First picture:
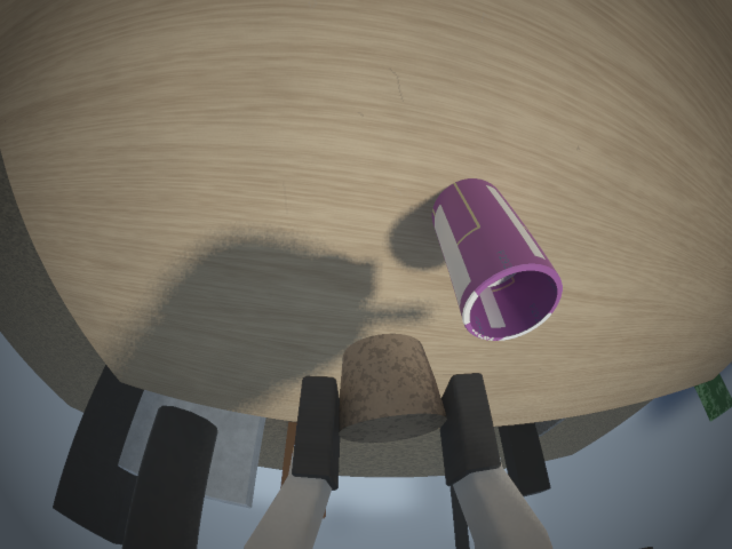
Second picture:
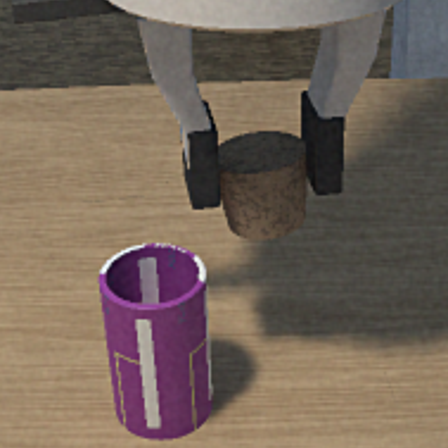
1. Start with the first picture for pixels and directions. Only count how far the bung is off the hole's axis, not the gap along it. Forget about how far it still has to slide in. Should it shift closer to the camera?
Yes
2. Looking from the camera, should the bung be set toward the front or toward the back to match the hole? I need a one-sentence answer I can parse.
It should be set toward the front.
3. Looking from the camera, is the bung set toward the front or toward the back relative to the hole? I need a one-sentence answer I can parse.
It is set toward the back.
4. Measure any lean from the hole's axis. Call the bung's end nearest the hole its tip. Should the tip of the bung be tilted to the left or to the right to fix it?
The tip should be tilted to the right.
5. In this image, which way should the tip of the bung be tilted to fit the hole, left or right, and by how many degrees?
Right, 3 degrees
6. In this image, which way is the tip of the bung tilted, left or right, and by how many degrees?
Left, 3 degrees
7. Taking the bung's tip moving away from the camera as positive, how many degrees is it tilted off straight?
-7°
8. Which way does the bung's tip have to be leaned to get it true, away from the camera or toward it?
Away
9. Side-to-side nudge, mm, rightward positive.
39.5 mm
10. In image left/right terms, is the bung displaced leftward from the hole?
Yes
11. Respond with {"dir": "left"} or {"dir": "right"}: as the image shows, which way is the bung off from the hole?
{"dir": "left"}
